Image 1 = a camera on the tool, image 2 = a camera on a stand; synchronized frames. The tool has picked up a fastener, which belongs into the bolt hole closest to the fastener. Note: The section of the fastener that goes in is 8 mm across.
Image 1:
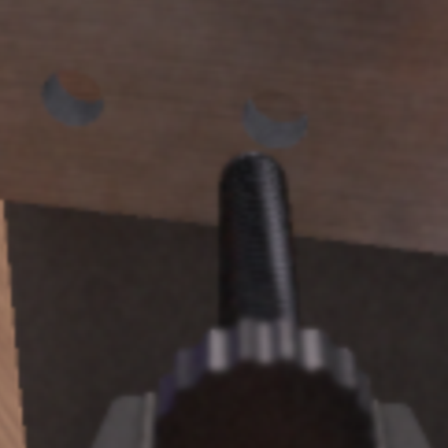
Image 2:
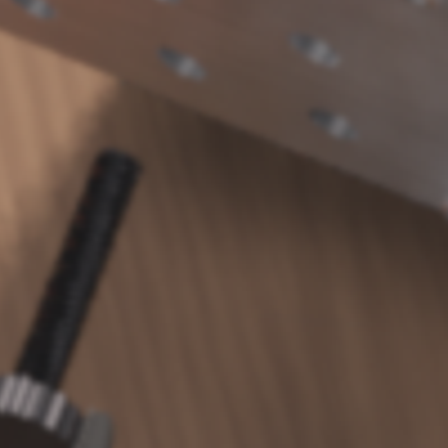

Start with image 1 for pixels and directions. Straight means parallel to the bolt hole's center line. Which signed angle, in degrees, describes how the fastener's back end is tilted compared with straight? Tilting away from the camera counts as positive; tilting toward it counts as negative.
-7.5°
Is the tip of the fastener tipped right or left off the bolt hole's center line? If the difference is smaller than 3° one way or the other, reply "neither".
left
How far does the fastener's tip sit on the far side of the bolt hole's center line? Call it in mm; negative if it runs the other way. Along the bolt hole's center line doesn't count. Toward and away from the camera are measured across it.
-3.2
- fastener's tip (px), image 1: (252, 180)
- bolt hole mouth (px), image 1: (274, 120)
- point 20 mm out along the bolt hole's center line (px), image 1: (250, 203)
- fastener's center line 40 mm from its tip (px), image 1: (262, 384)
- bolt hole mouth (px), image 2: (181, 63)
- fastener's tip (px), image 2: (120, 160)
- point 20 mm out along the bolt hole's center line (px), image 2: (122, 168)
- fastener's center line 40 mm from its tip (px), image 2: (35, 383)
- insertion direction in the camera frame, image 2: [0.40, -0.81, 0.42]
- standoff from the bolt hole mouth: 20.0 mm
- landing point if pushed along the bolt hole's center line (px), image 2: (179, 54)
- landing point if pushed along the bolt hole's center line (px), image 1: (277, 98)
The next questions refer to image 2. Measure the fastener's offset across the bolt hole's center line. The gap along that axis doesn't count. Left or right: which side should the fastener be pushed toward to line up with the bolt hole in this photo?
right
